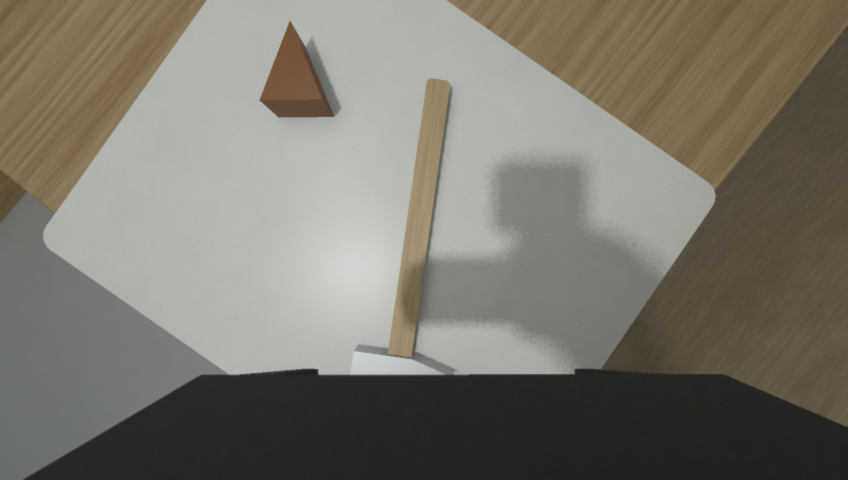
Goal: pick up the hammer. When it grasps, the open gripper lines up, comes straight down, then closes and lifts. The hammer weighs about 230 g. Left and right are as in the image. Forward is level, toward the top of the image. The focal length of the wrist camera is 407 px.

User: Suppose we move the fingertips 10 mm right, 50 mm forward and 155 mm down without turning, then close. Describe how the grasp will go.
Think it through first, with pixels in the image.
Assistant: Open fingertips: (382, 245) and (511, 245)
Their height above the table: 11 mm
Way in: clear.
The fingers overlap it by 4 mm from their tips.
Width at the pads: 21 mm
Once gripped, the pads press on it about 20° from head-on.
Weight: about 230 g
Center of mass: (398, 343), 77 mm horizontally from the middle of where it's gripped
That's more twist than the pads can resist.
Answer: It swings in the fingers, since they grip too far from its center of mass.

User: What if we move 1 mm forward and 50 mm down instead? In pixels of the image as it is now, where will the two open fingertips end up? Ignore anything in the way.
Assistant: (343, 340) and (537, 340)

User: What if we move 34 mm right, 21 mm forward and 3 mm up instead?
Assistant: (406, 321) and (665, 321)
